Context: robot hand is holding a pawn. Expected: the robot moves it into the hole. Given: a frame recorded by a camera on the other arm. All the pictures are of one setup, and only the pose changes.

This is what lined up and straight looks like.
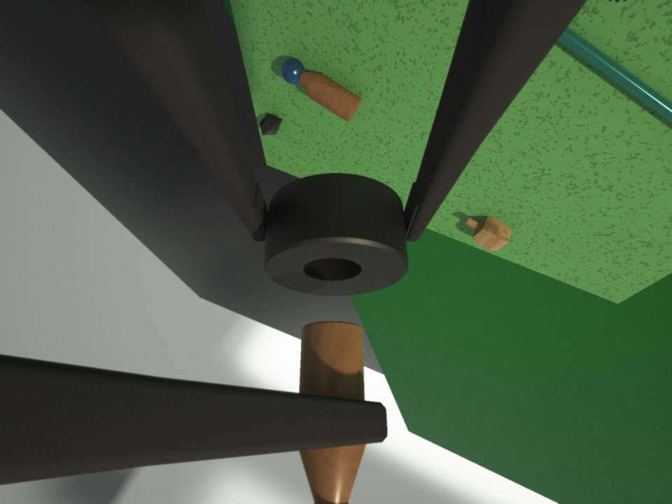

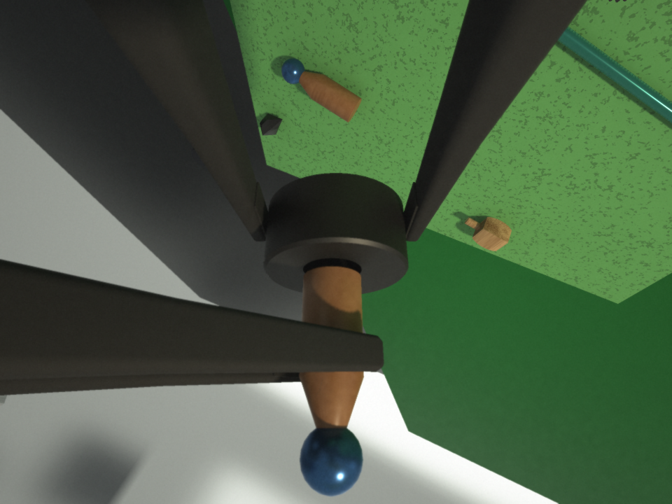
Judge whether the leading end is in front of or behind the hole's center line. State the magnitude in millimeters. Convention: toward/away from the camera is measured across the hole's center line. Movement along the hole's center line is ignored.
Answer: 0.0 mm
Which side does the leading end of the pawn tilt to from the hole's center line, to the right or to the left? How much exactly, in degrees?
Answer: 0 degrees
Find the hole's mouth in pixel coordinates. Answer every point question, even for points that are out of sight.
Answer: (332, 270)
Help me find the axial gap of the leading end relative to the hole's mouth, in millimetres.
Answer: 2.4 mm

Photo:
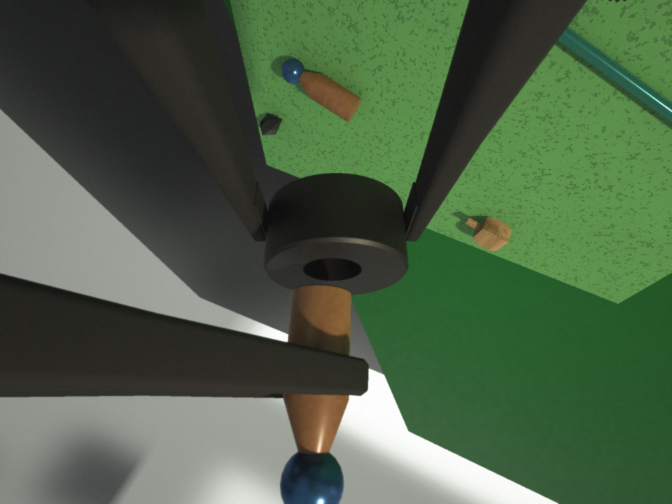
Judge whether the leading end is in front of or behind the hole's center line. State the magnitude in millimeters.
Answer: in front, 1.4 mm
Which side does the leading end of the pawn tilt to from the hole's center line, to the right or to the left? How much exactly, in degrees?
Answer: right, 2 degrees
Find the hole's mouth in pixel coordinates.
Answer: (332, 270)
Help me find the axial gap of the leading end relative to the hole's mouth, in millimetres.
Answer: 8.8 mm
